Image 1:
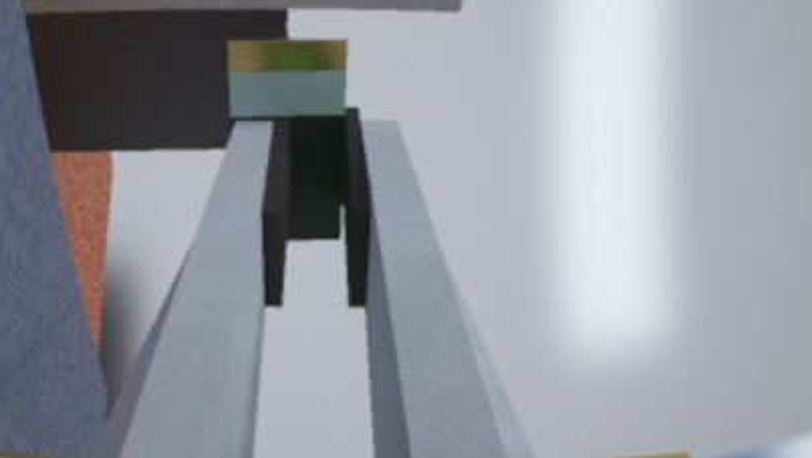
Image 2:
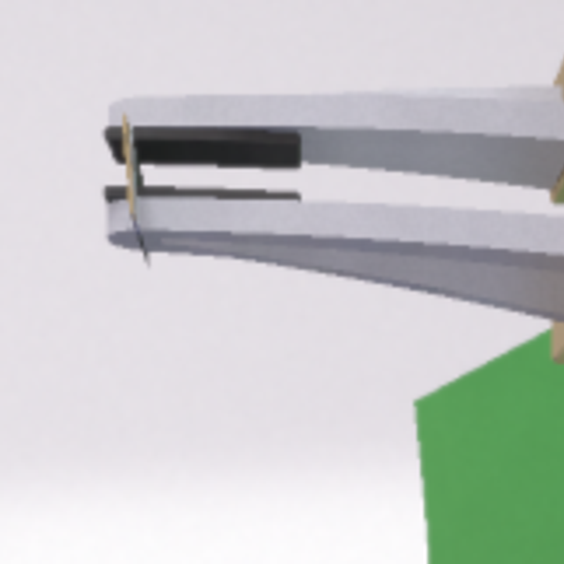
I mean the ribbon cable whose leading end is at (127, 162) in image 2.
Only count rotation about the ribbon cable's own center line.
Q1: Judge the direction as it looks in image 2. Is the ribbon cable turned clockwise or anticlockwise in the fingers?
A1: anticlockwise
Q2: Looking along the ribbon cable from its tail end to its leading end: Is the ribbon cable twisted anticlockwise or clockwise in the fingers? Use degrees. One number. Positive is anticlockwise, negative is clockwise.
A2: -5
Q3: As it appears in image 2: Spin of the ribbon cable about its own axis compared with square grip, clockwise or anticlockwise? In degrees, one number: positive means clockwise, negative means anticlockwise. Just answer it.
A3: -5
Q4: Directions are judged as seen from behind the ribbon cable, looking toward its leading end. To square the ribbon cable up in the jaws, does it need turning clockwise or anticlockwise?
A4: anticlockwise
